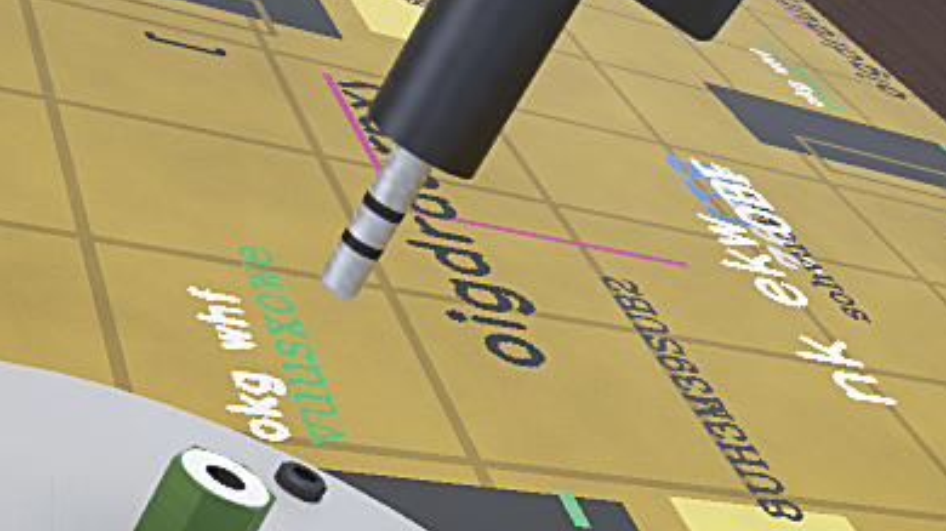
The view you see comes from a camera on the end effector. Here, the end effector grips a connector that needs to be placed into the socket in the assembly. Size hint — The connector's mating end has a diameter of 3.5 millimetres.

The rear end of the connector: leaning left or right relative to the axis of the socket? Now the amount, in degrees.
Right, 1°
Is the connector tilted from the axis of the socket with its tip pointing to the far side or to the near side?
Far side
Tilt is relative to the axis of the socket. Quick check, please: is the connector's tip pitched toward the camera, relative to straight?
No
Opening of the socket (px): (225, 478)
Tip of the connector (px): (335, 290)
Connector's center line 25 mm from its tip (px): (493, 18)
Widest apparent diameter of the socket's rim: 46 px
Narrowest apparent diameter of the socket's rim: 17 px
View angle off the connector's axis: 71°
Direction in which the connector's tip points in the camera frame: [-0.53, 0.75, 0.39]
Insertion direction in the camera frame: [-0.52, 0.79, 0.33]
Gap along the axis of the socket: 19.3 mm
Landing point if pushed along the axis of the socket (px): (228, 481)
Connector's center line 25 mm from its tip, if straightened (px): (489, 13)
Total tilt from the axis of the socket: 4°
